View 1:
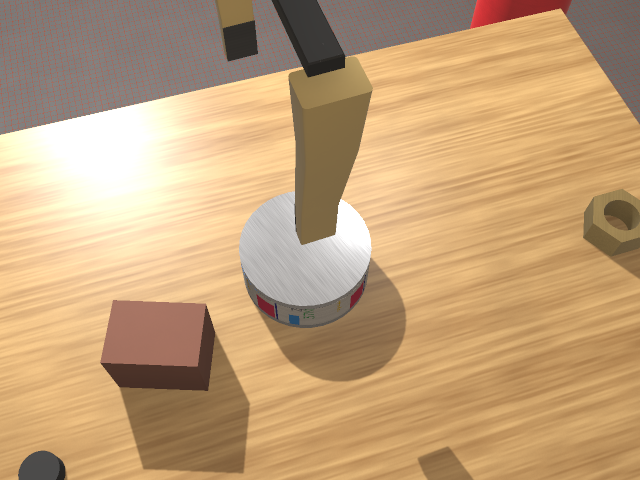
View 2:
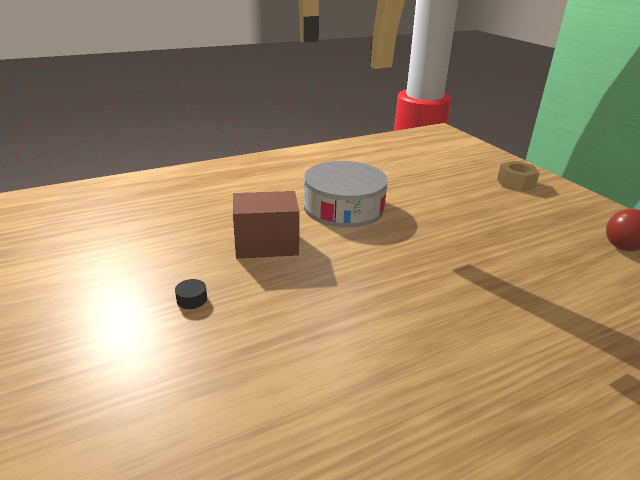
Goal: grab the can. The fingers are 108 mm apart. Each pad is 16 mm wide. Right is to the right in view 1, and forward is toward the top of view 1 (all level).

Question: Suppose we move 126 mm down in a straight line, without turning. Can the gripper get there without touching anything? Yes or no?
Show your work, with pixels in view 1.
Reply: Path of the gripper's tip: [275, 135] to [285, 258]
Height above the table: 157 mm to 32 mm
Nothing is in the way.
Answer: Yes
